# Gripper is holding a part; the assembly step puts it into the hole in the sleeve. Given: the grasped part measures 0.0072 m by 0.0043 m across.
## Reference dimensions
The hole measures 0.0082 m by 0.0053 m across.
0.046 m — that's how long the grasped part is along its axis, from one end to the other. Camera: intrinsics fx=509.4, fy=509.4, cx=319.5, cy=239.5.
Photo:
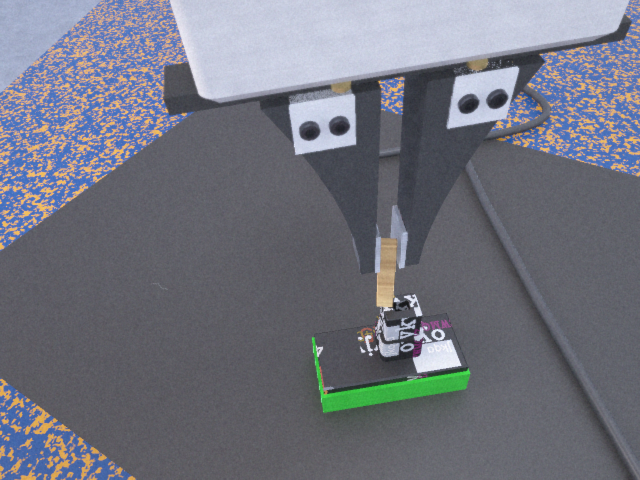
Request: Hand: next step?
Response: Swing the part's back end 7.1° away from the viewer, pivoting on its tip. Turn it 14.5° anticlockwise, as seen from its back end. Shift the part 7.5 mm to the right. Then slide it straight in.
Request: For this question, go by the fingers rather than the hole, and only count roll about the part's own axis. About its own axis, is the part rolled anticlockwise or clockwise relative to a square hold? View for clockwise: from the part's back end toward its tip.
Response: Clockwise
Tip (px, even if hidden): (384, 303)
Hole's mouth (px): (401, 305)
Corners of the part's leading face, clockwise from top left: (377, 299), (391, 300), (391, 306), (377, 306)
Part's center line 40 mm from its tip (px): (387, 250)
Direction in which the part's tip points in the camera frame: [0.07, 0.61, 0.79]
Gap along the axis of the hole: 0.4 mm
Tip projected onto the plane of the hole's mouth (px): (384, 303)
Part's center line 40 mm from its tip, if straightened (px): (387, 240)
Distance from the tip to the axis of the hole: 7.5 mm
